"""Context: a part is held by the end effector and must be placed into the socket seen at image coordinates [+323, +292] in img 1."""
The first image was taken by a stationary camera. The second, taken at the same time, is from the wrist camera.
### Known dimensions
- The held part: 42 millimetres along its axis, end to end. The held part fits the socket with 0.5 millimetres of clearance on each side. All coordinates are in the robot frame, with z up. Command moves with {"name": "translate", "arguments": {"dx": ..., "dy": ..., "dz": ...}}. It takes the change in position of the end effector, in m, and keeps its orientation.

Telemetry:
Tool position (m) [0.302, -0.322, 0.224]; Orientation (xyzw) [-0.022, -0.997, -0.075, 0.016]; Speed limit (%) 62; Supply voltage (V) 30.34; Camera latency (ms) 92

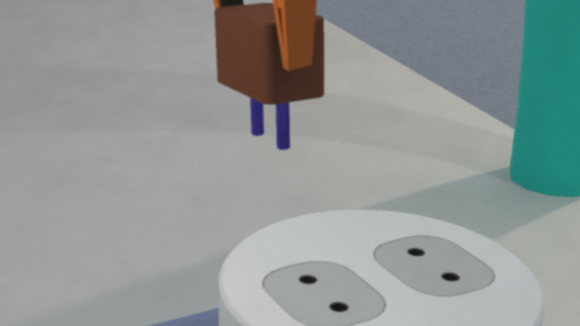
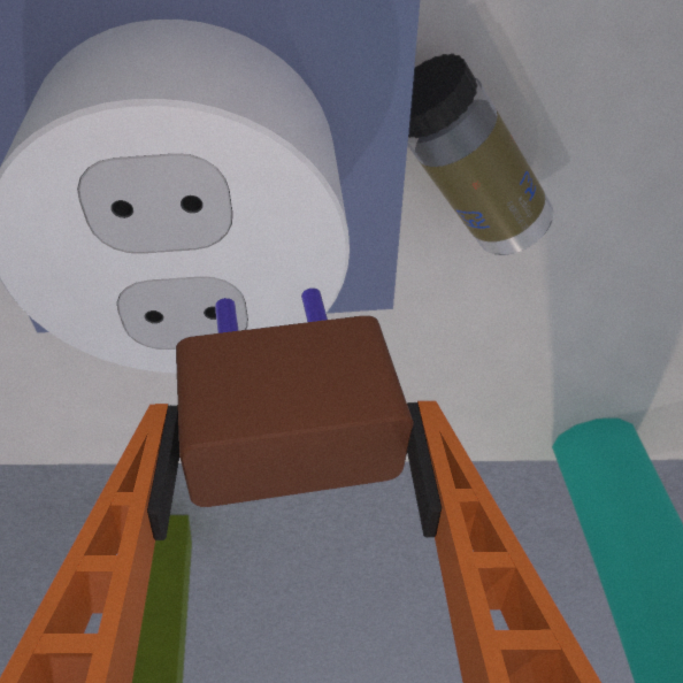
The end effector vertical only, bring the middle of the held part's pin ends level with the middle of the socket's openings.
{"name": "translate", "arguments": {"dx": 0.000, "dy": 0.000, "dz": -0.042}}
